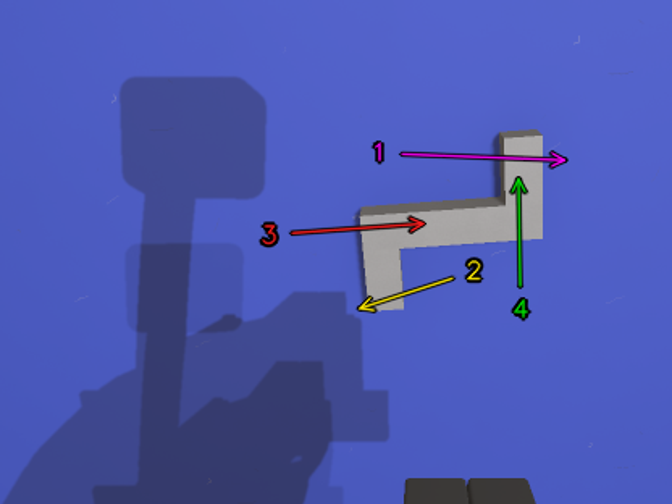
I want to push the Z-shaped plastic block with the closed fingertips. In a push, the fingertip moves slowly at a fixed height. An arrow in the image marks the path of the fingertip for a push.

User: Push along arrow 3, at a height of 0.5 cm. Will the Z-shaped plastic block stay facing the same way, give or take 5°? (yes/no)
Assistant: yes
